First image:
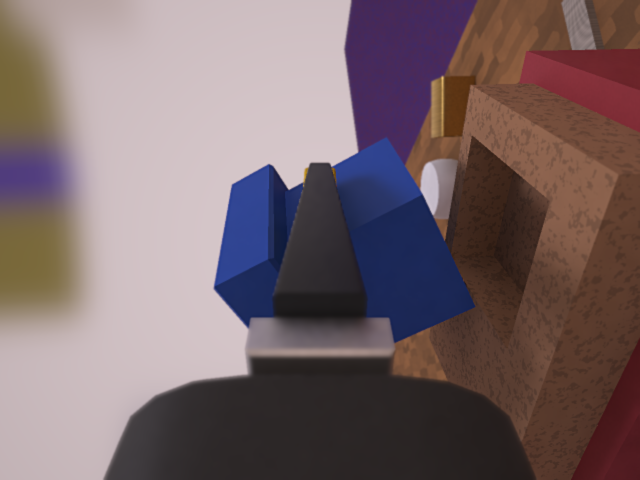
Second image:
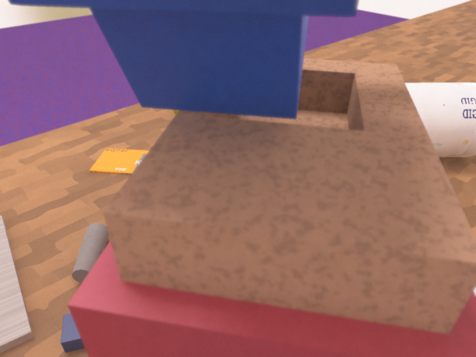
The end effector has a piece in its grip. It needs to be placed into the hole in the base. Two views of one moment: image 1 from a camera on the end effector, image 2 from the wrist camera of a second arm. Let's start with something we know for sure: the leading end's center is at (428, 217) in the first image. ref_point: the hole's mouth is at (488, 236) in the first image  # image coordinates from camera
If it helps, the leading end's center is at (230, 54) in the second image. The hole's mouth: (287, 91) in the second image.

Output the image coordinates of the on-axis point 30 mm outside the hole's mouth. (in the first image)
(373, 242)

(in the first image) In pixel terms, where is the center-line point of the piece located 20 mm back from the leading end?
(366, 248)

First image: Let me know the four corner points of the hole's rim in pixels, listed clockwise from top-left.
(471, 135), (550, 201), (507, 349), (450, 258)

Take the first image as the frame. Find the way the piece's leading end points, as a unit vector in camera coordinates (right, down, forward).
[0.88, -0.45, -0.18]

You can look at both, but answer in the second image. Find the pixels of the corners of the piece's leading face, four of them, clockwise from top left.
(177, 2), (310, 6), (296, 119), (141, 107)

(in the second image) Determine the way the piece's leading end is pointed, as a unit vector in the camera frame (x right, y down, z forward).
[0.09, 0.45, 0.89]

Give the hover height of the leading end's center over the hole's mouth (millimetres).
10 mm

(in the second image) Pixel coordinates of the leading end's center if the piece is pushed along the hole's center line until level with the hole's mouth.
(230, 90)

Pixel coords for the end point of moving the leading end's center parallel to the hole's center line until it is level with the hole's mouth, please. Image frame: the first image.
(463, 215)

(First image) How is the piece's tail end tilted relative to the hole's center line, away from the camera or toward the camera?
Away

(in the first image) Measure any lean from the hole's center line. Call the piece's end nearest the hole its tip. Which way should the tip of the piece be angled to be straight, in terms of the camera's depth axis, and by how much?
Away from the camera, 16.4°

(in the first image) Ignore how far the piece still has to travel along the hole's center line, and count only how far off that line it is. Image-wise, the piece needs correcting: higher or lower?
Lower

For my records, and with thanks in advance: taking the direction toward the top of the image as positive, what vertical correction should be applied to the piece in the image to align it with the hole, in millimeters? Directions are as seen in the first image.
-6 mm

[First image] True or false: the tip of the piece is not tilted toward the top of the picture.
False

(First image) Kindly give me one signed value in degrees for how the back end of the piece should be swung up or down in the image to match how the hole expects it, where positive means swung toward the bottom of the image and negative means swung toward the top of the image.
-23.6°

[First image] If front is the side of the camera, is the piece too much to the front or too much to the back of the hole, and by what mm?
Too much to the back, 15 mm.

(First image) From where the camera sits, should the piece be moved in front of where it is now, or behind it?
in front

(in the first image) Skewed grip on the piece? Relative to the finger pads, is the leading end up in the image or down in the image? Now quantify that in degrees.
Up, 28.4°

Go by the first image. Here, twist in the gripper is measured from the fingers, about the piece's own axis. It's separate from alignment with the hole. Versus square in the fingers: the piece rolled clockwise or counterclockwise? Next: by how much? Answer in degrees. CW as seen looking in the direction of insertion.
Clockwise, 0.3°

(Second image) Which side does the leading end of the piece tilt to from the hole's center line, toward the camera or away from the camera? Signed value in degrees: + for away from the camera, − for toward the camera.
28.1

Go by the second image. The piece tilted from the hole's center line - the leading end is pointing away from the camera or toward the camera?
Away
